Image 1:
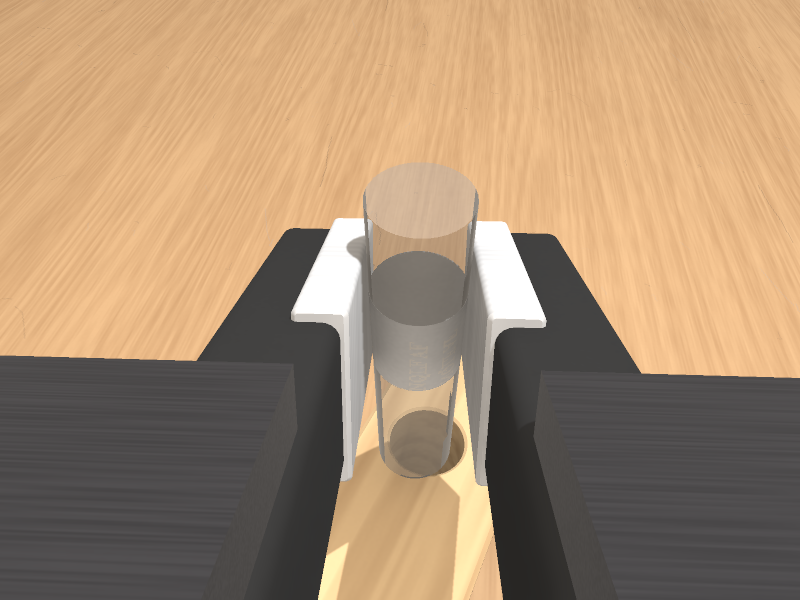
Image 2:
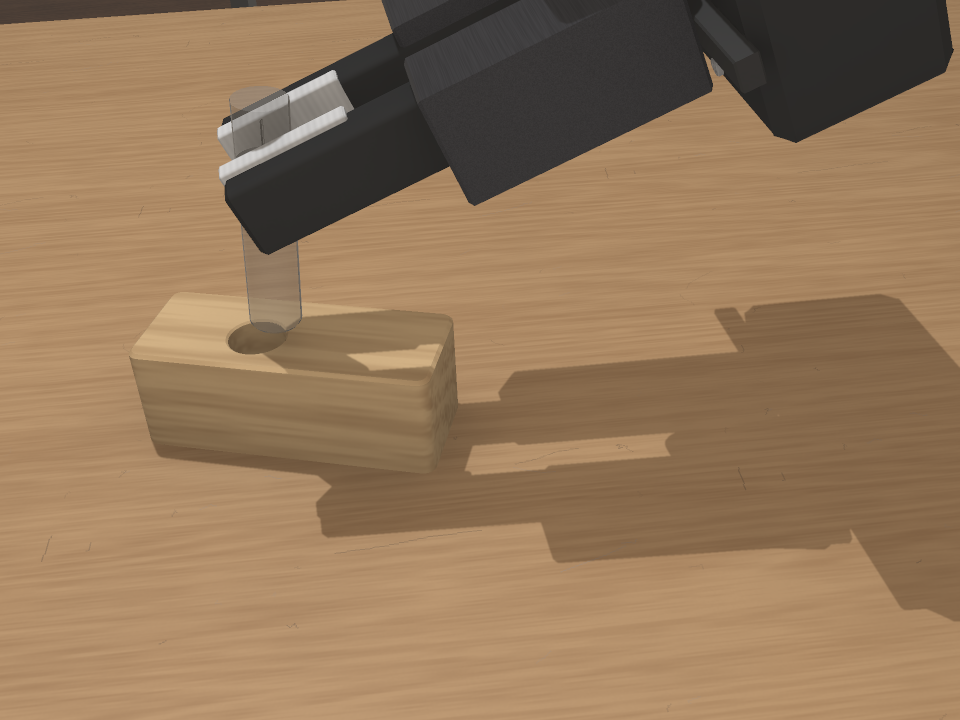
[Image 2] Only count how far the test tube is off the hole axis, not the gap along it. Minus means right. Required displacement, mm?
6.2 mm
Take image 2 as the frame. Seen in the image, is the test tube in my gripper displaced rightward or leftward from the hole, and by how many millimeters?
Rightward, 6.2 mm
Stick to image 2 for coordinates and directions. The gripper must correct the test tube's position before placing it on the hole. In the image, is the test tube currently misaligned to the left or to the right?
To the right
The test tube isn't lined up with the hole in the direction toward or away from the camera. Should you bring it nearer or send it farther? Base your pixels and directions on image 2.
Farther
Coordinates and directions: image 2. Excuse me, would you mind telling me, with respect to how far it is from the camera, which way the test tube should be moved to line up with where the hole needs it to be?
Farther from the camera
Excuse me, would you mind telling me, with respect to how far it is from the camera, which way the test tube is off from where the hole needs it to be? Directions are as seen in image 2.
Too near the camera
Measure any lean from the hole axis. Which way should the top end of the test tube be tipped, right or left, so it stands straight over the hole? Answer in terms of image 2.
It should be tipped left.
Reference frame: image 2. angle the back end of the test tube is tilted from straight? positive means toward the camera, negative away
+3°
